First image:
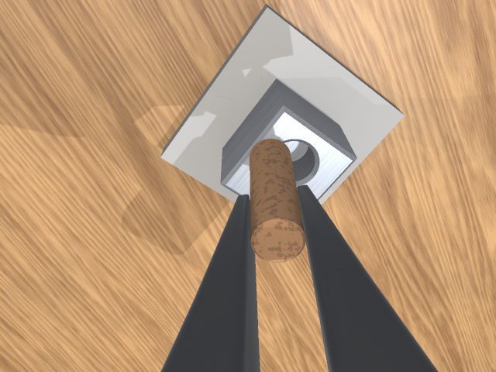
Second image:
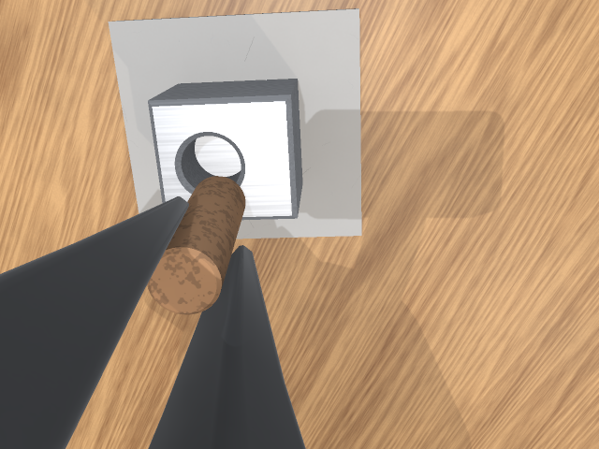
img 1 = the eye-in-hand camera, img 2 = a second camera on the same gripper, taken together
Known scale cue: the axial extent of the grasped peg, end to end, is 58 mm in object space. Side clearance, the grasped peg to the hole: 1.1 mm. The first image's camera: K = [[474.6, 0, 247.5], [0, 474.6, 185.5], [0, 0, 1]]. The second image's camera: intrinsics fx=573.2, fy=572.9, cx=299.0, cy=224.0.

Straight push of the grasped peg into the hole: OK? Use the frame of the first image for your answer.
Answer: No. Move the grasped peg 8.7 mm right and 6.4 mm away from the camera. Then slide it straight in.
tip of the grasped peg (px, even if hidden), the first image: [270, 156]
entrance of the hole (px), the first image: [293, 163]
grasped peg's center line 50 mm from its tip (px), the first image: [277, 228]
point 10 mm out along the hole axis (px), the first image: [295, 174]
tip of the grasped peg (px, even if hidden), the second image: [219, 200]
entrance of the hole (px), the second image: [210, 167]
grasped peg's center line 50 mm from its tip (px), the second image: [189, 269]
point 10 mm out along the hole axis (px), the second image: [203, 176]
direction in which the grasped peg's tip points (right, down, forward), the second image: [0.01, -0.36, 0.93]
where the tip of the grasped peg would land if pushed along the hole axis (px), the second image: [220, 198]
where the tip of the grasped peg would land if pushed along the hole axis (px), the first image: [269, 154]
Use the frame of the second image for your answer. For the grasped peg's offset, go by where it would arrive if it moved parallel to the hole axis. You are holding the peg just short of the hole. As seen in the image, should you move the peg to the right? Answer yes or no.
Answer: No
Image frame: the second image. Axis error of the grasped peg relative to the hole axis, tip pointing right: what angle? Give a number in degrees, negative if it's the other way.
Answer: -2.4
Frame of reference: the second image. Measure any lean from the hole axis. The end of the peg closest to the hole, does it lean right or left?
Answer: It leans left.
